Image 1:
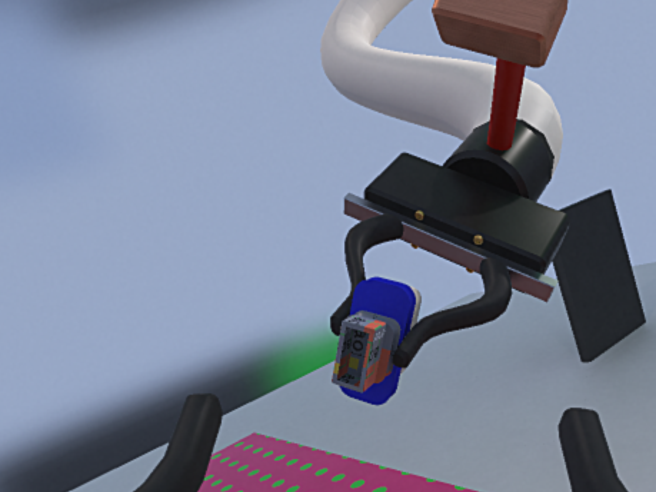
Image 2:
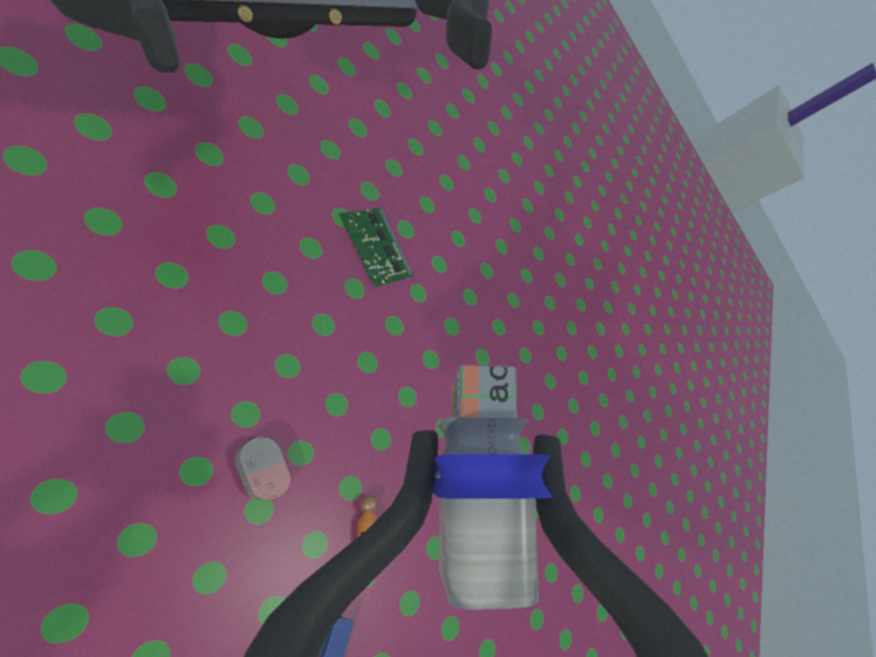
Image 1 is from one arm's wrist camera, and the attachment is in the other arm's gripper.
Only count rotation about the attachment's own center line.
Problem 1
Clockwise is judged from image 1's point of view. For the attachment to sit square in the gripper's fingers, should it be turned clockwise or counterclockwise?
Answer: clockwise
